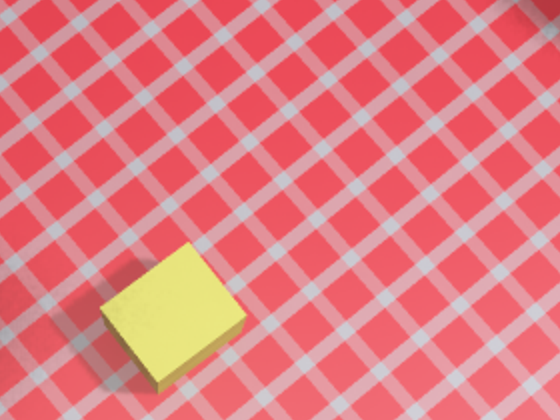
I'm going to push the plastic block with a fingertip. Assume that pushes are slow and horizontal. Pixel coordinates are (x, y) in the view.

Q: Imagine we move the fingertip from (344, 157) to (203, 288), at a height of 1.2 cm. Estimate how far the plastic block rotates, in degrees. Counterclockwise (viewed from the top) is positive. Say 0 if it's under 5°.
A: 0
